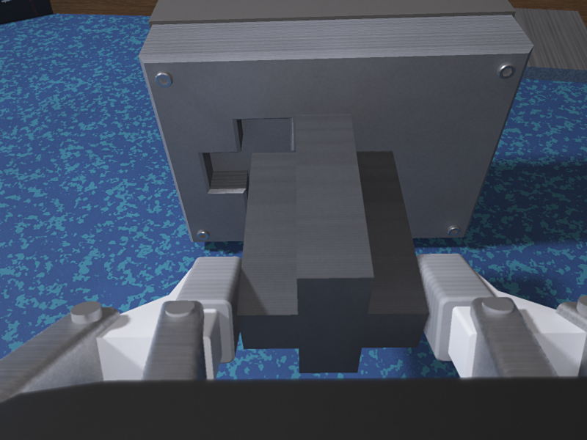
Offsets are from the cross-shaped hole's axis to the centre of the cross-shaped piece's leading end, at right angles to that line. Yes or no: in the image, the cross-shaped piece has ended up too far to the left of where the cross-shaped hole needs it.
No
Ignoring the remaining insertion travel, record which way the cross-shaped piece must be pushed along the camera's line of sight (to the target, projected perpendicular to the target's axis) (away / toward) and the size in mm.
Away, 12.1 mm
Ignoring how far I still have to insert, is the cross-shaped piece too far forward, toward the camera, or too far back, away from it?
It's too far forward.
